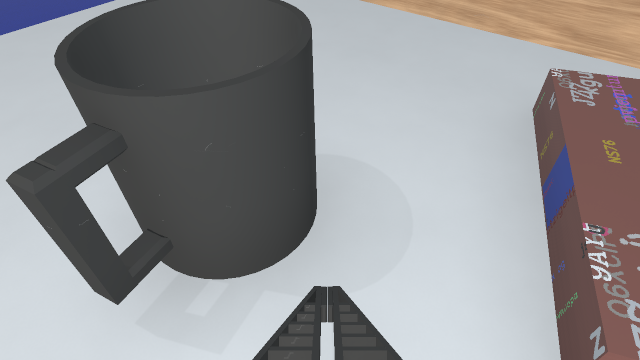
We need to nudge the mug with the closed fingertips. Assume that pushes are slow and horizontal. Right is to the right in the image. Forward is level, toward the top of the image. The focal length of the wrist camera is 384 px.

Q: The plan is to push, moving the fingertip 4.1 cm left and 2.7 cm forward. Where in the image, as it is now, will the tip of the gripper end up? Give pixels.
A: (228, 236)

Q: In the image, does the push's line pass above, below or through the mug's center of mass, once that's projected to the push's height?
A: Below it

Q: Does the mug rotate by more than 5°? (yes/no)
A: yes
